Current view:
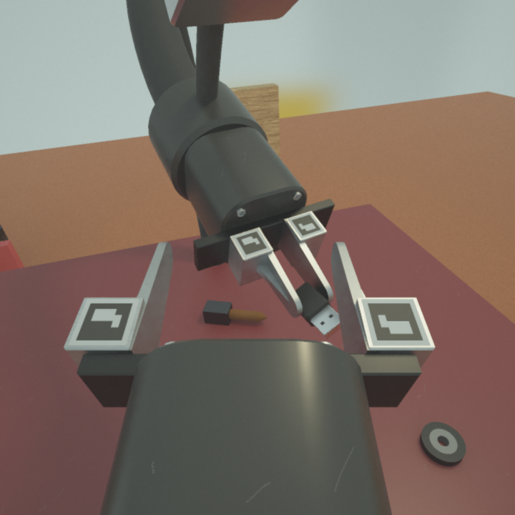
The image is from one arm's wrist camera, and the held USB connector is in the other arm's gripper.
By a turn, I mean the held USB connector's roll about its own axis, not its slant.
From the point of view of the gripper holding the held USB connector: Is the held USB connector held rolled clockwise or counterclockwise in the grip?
clockwise
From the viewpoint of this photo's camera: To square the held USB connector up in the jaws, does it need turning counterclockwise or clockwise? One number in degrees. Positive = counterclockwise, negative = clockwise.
-25
